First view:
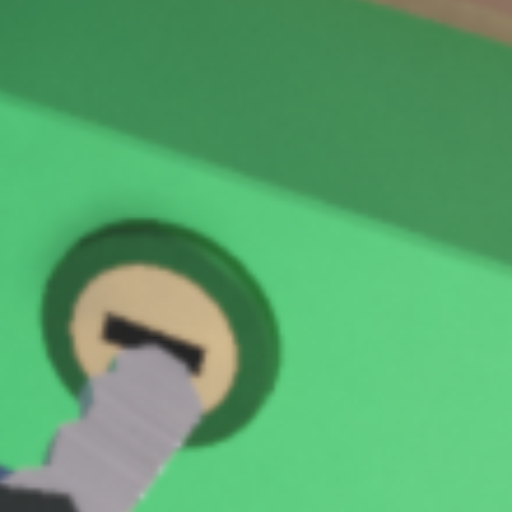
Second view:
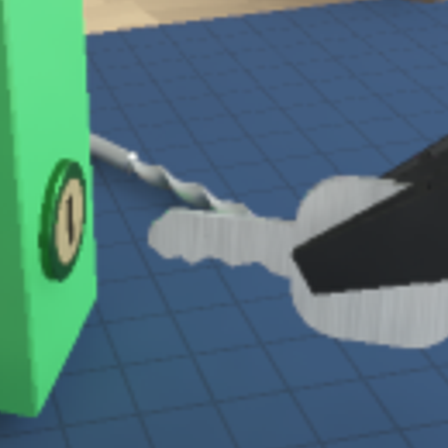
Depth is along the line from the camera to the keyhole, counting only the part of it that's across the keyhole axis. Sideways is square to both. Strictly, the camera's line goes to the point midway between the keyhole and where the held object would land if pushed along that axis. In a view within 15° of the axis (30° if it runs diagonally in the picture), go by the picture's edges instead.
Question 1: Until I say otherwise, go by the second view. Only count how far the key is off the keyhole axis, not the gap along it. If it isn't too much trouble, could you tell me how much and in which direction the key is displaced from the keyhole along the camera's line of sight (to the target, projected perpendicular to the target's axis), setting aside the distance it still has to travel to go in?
11.7 mm toward the camera
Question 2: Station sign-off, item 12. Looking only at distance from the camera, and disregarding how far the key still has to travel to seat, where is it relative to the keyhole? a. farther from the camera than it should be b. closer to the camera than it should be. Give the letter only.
b
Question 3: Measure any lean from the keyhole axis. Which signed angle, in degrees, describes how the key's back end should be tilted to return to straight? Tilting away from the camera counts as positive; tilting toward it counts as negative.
-2°
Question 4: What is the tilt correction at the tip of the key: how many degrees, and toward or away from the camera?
2° away from the camera
